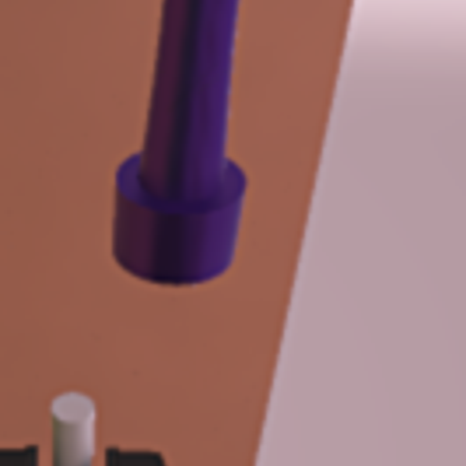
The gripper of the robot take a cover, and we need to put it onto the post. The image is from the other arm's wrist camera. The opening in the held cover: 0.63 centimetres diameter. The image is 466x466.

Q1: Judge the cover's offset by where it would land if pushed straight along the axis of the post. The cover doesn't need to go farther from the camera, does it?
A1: No, it doesn't.
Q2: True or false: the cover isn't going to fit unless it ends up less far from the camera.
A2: True
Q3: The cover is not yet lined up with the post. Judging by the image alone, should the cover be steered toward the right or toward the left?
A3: Toward the left
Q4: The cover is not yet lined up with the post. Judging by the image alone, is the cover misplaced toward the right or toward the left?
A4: Toward the right
